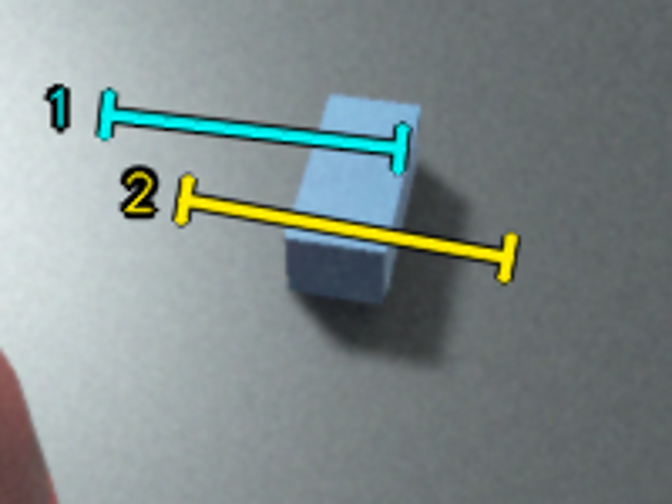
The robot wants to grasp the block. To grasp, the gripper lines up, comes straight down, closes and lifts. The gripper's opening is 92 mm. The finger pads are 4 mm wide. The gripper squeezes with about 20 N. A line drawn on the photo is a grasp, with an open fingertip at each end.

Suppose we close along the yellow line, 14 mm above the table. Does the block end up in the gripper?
Yes.
